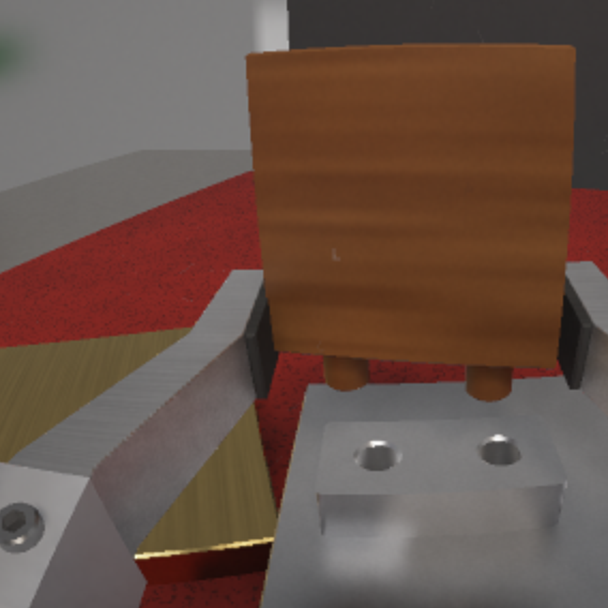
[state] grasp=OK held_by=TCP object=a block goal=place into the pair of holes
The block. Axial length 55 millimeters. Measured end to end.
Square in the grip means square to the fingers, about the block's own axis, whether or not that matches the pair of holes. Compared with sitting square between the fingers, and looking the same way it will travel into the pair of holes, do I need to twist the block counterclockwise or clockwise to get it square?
counterclockwise
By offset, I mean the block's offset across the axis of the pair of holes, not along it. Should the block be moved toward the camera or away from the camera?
away from the camera
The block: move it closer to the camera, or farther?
Farther
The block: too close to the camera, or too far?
Too close
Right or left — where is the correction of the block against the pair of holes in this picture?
Right
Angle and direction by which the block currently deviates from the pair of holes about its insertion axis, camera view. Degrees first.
11° clockwise
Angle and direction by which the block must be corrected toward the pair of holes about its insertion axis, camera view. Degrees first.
11° counterclockwise
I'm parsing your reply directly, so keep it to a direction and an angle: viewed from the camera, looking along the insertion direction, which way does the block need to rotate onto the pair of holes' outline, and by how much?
counterclockwise 11°
